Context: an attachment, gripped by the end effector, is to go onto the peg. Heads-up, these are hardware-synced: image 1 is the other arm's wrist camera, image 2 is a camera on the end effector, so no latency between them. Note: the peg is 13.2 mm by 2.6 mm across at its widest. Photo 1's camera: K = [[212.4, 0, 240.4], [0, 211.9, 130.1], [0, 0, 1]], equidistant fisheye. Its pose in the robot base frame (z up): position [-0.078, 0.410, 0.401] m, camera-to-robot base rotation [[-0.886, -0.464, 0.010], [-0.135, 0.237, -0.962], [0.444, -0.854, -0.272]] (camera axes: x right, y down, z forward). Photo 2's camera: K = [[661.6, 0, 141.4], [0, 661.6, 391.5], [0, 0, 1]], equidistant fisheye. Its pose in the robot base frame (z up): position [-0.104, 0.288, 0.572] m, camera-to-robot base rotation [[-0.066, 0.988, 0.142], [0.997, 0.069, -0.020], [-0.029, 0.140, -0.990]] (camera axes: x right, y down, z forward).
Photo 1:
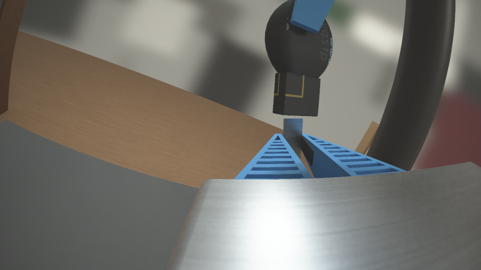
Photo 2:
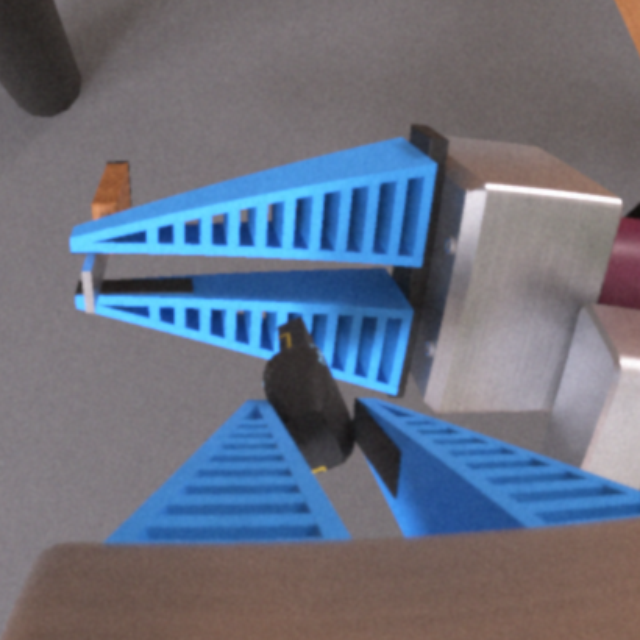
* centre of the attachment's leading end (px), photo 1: (295, 114)
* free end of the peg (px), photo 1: (293, 118)
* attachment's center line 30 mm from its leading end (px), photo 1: (300, 40)
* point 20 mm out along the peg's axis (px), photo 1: (293, 88)
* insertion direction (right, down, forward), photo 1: [0.01, 0.97, 0.24]
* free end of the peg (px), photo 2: (88, 292)
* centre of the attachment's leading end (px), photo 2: (301, 347)
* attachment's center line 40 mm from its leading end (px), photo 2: (313, 430)
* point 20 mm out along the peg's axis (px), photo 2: (78, 327)
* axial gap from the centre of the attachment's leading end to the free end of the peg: 12.1 mm
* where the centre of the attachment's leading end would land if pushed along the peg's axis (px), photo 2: (295, 325)
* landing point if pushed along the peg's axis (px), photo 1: (294, 144)

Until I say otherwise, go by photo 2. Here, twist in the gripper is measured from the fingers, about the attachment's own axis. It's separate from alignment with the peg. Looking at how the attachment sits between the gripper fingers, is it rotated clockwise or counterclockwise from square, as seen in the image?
Counterclockwise

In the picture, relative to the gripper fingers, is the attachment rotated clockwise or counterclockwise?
It's rotated counterclockwise.

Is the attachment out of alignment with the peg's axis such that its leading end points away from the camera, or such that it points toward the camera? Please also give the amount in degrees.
away, 4°

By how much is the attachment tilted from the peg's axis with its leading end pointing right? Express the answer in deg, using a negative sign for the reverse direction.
5

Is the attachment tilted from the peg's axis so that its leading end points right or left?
right

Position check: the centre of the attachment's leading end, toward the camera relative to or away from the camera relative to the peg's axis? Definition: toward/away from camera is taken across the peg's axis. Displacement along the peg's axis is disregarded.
away

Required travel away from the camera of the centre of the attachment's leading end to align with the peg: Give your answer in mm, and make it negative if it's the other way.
-12.1

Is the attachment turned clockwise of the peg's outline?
No.

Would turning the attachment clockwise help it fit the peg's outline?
Yes.

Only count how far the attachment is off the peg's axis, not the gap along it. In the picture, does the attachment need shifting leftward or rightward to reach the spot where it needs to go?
It needs shifting leftward.

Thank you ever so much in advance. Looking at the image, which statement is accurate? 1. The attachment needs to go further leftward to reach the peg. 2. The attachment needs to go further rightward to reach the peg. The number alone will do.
1

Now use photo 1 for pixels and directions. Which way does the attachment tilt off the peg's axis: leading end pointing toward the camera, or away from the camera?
toward

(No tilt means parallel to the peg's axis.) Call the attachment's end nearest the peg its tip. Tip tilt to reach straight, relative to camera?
6° away from the camera.
